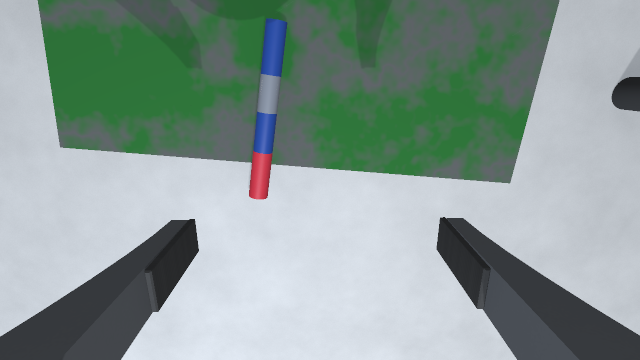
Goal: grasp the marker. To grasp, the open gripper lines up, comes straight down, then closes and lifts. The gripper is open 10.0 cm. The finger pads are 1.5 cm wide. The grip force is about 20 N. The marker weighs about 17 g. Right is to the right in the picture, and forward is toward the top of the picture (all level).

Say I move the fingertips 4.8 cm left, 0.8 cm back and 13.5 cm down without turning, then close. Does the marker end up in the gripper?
No

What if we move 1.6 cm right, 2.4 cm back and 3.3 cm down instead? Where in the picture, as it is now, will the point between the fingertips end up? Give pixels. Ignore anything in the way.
[348, 245]

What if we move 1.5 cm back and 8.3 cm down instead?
[317, 197]

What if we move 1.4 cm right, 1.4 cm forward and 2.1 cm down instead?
[348, 184]

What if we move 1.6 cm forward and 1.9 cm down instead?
[317, 182]

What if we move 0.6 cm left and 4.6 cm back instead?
[305, 324]

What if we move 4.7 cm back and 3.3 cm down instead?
[317, 283]

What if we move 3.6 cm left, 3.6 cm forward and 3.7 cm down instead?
[242, 133]

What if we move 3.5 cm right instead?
[400, 233]
